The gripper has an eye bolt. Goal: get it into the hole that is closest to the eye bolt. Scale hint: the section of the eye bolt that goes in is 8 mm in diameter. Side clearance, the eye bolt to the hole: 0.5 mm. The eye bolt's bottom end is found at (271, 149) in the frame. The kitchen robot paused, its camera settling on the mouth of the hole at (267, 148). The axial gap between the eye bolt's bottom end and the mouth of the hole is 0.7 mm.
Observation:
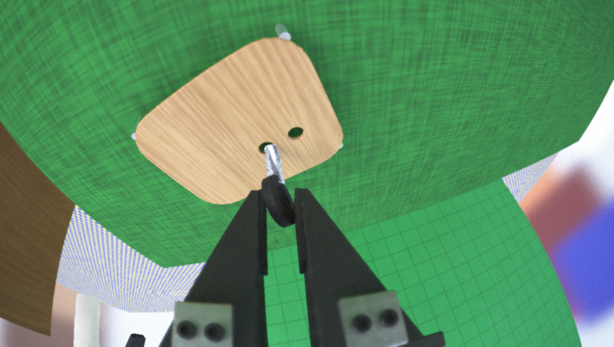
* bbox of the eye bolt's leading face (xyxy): [264, 143, 277, 153]
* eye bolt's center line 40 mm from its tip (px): (281, 208)
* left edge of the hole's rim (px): (259, 149)
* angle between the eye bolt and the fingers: 6°
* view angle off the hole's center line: 43°
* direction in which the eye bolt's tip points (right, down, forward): [-0.21, -0.74, 0.64]
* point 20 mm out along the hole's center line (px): (271, 174)
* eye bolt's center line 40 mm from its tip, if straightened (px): (281, 208)
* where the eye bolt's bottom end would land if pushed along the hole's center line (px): (271, 148)

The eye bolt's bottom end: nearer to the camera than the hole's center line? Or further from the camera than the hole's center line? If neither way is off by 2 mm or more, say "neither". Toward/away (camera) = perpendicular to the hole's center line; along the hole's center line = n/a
neither
